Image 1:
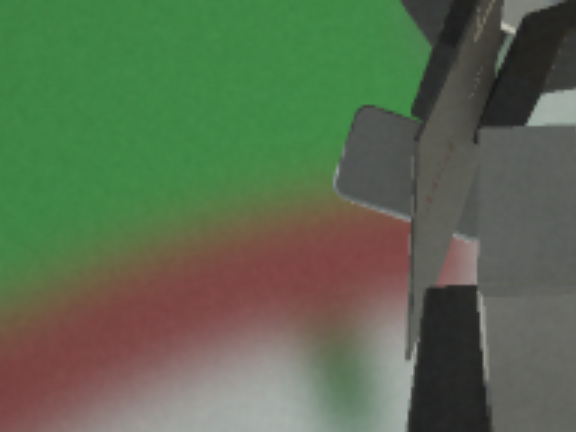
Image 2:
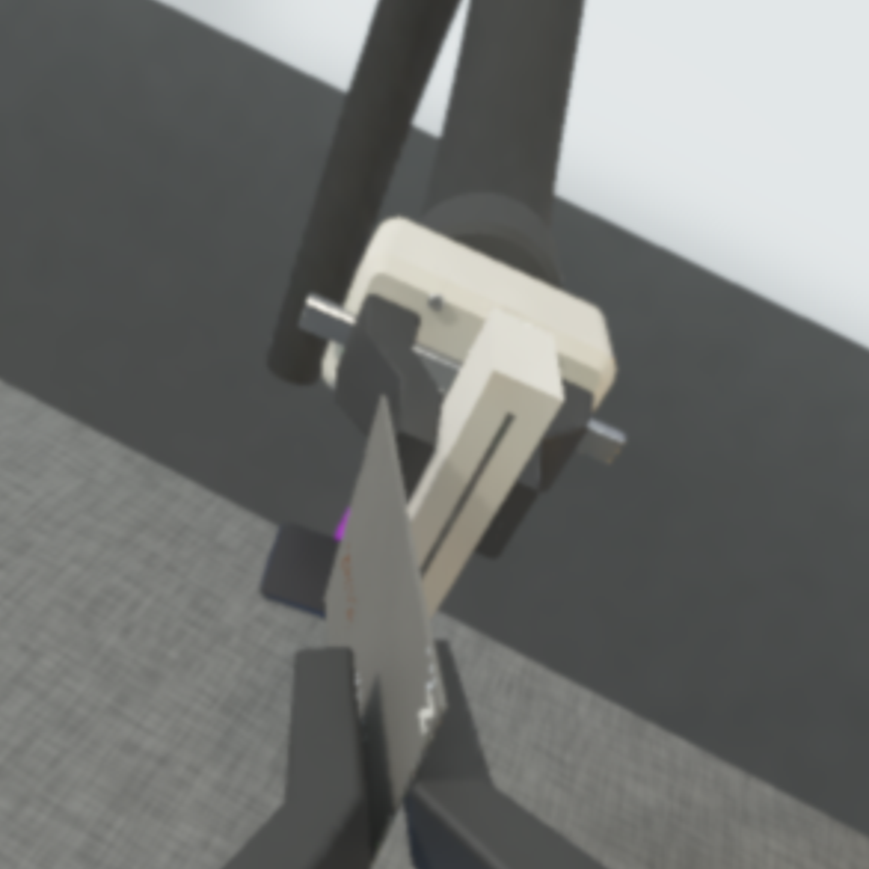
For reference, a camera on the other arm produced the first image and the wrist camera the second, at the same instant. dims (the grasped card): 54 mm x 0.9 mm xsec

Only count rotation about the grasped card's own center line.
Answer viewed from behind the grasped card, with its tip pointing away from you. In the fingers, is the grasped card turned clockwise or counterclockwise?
clockwise
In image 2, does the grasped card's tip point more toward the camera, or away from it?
away
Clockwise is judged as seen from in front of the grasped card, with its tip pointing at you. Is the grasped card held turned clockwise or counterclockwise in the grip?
counterclockwise
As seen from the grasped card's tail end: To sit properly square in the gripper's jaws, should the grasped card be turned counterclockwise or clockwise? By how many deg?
16° counterclockwise
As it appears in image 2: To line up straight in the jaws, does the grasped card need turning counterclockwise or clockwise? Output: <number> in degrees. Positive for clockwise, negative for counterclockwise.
-16
